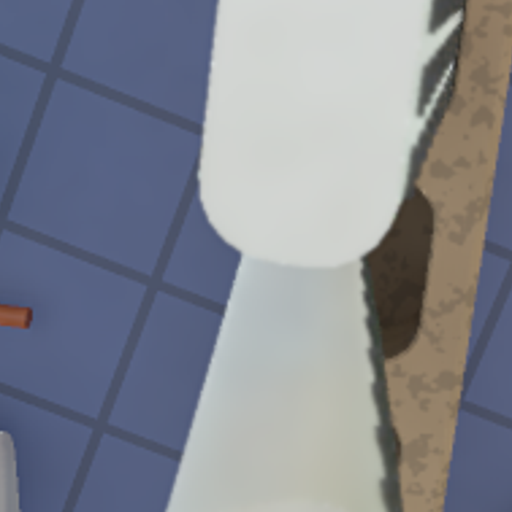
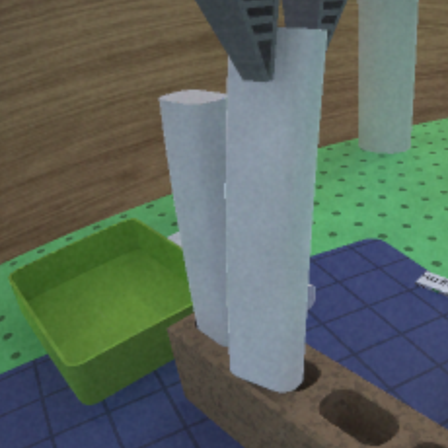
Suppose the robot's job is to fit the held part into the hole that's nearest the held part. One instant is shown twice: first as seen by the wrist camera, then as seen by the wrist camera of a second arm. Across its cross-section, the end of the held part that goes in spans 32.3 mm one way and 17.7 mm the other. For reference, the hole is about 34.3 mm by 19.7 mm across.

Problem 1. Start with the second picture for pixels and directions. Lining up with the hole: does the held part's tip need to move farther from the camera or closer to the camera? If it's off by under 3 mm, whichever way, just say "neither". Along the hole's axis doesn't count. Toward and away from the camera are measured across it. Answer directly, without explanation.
Farther
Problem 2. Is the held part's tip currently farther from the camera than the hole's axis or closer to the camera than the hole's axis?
Closer
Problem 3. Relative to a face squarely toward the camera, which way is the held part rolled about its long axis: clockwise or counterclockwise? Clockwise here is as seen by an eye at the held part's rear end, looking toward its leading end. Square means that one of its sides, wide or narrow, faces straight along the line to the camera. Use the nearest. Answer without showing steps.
Clockwise
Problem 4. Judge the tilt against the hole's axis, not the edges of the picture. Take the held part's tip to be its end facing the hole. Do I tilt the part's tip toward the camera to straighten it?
No.
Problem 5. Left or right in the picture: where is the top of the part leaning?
Right
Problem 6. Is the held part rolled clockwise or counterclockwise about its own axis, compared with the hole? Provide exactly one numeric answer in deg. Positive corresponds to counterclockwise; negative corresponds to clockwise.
17
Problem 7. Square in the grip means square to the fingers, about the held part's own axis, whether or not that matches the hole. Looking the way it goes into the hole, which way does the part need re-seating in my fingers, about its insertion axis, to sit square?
Clockwise
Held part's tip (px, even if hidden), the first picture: (314, 263)
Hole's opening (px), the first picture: (371, 269)
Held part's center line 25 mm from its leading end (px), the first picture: (312, 301)
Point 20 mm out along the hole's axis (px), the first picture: (359, 297)
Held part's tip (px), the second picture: (266, 372)
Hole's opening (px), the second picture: (283, 365)
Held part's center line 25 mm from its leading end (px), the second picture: (266, 322)
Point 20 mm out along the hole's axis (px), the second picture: (280, 329)
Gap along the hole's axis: 3 mm
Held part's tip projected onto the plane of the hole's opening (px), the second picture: (266, 377)
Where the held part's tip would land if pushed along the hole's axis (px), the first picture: (317, 260)
